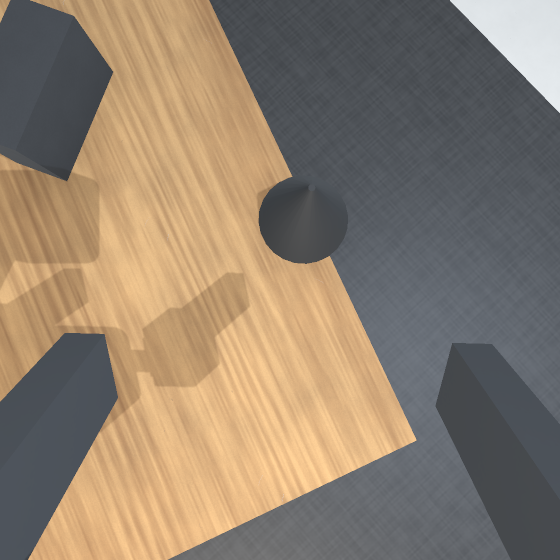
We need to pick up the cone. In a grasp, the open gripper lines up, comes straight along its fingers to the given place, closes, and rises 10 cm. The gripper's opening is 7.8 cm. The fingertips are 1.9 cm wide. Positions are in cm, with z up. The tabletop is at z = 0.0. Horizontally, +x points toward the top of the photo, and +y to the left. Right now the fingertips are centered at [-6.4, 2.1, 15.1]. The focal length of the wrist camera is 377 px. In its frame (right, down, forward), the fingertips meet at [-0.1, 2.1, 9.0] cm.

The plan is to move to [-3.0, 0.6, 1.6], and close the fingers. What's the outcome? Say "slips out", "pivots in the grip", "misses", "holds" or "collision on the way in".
misses

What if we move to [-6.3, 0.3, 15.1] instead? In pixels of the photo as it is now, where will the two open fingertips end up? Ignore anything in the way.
[192, 363] and [519, 371]

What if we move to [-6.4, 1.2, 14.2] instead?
[165, 359] and [464, 367]
